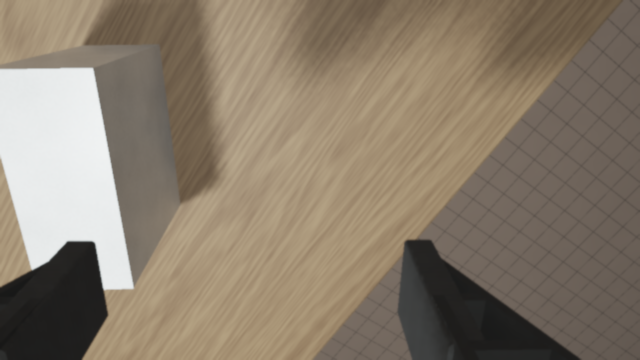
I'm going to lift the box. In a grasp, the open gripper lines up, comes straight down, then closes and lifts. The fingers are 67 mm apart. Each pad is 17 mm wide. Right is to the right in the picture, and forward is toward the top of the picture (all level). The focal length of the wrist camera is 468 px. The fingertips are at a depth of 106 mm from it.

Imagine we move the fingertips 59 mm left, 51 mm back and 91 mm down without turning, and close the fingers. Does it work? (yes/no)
no

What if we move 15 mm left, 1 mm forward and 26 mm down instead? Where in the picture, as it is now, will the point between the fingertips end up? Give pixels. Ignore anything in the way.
[209, 223]
